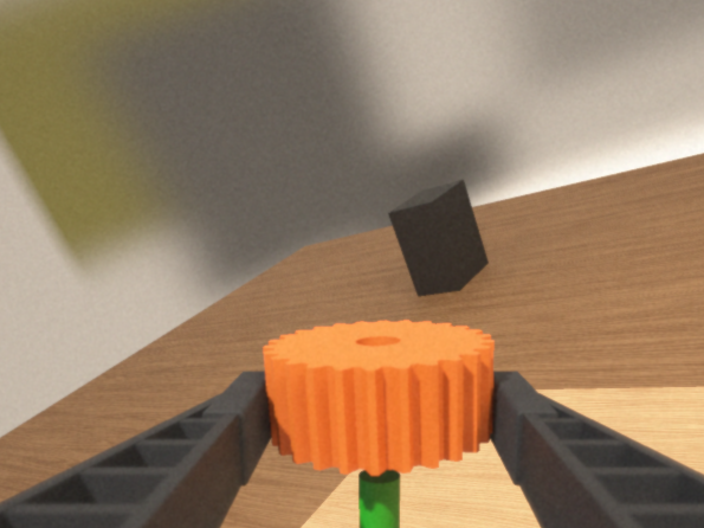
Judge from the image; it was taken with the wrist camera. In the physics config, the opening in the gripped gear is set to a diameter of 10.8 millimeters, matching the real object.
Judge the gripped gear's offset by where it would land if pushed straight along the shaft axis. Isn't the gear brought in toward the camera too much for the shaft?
No

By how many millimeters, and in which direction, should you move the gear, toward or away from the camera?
5 mm toward the camera

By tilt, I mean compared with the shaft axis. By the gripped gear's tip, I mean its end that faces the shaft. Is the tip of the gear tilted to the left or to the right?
The tip is tilted to the right.

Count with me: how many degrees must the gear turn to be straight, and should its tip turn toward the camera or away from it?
2 degrees, toward the camera.
